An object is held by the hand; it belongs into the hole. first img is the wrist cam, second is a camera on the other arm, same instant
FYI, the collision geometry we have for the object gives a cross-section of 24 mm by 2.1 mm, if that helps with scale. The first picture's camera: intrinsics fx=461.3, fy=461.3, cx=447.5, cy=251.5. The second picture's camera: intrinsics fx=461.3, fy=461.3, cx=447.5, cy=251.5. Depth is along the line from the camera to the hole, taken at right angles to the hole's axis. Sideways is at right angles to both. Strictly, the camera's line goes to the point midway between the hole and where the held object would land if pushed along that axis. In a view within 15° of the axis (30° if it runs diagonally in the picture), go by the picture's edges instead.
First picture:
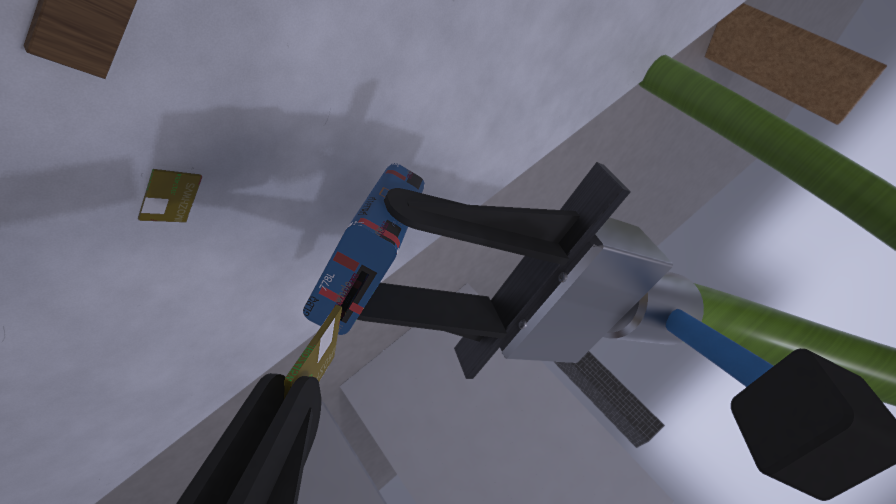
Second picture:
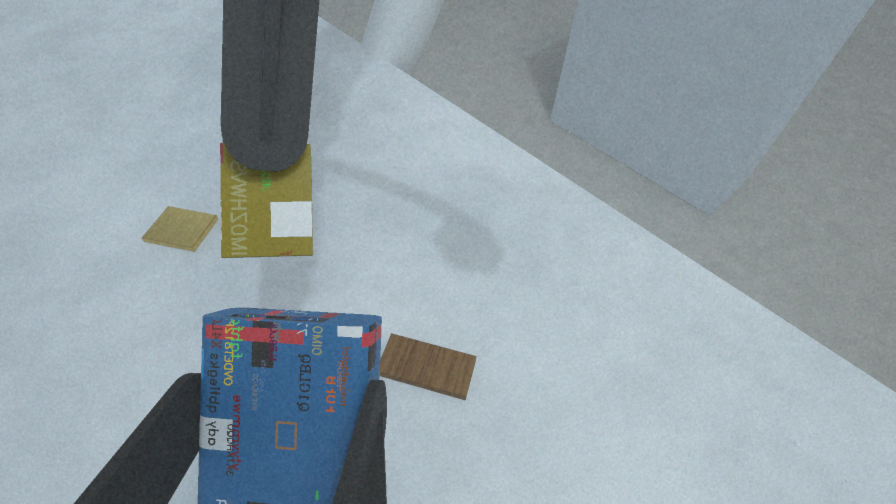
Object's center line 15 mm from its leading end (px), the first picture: (314, 363)

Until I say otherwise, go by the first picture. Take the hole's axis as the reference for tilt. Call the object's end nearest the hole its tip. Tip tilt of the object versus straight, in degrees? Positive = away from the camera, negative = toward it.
-4.8°

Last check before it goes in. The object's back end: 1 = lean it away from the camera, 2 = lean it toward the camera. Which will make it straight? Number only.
2
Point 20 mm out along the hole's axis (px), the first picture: (333, 332)

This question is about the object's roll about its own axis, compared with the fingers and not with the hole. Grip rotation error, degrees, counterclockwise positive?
-13.7°
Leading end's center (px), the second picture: (268, 256)

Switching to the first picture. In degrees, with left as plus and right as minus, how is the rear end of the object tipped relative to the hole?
+5.1°
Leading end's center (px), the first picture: (335, 331)
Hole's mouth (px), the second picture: (275, 317)
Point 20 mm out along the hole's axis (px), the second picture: (278, 246)
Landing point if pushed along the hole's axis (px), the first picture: (350, 301)
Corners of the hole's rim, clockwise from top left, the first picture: (361, 270), (369, 274), (341, 320), (334, 317)
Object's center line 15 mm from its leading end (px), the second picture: (267, 203)

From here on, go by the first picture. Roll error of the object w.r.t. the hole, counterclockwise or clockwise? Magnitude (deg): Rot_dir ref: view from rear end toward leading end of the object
15.9 deg counterclockwise

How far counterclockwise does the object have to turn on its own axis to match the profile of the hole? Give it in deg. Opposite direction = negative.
-15.9
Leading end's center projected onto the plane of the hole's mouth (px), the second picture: (266, 317)

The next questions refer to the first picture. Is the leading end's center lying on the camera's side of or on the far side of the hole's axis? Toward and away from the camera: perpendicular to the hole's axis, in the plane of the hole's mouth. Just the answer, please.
Far side
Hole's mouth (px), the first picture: (351, 296)
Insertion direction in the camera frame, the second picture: [-0.04, 1.00, 0.03]
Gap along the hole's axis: 16.9 mm
